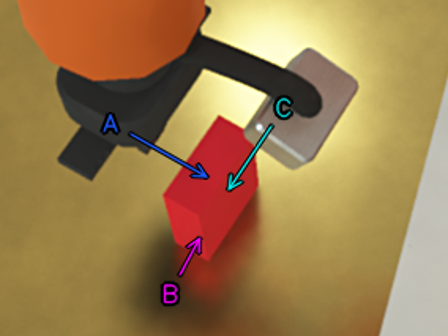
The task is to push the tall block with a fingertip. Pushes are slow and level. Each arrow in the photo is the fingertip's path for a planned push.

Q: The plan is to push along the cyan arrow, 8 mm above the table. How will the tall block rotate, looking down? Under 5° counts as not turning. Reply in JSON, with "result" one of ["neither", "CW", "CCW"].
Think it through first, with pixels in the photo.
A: The push goes from (271, 126) to (229, 188).
In the photo, it goes mostly down.
The center of mass is at (213, 189). Projected to the push's height, it's at (216, 208).
The push's line passes through the center of mass.
Pushing down, through the center of mass, slides it with almost no turn.
Answer: {"result": "neither"}
